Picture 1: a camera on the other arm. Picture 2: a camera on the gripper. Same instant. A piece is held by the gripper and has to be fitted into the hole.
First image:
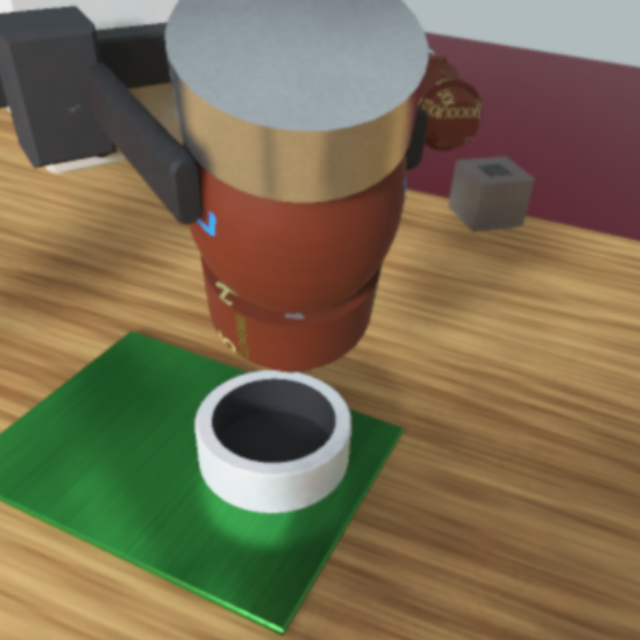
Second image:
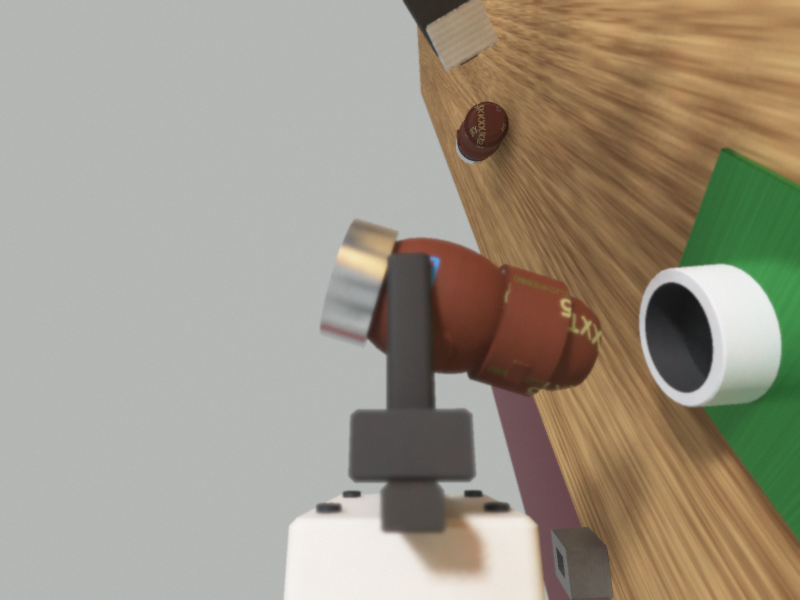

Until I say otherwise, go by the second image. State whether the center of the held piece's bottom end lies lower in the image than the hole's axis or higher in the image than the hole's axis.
Lower
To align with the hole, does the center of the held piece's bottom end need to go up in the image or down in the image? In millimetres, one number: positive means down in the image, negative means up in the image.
-1.3
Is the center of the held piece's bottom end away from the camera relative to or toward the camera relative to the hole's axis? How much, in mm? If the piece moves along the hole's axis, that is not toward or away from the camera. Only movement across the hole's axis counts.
Away, 4.1 mm
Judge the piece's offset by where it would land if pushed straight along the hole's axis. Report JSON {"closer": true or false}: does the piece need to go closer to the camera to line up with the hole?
{"closer": true}
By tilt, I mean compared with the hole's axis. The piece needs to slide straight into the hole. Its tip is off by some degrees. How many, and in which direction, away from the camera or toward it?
6 degrees, away from the camera.
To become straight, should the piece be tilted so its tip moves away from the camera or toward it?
It should be tilted so its tip moves toward the camera.
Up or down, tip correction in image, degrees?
Up 21°
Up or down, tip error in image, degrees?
Down 21°
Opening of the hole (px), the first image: x=274, y=417
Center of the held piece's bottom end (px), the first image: x=290, y=330
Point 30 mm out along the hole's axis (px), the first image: x=273, y=309
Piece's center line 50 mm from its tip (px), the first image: x=295, y=147
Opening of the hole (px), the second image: x=674, y=336
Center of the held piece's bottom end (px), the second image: x=579, y=349
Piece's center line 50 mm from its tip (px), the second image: x=403, y=296
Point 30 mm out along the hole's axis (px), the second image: x=558, y=346
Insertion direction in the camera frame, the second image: [1.00, -0.09, -0.03]
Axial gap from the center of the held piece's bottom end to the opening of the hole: 23.2 mm
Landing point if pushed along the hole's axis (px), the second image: x=666, y=342
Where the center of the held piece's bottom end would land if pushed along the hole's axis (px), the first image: x=289, y=410
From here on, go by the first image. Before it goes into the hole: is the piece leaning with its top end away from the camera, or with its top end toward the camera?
toward
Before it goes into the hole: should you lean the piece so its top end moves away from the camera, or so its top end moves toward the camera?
away
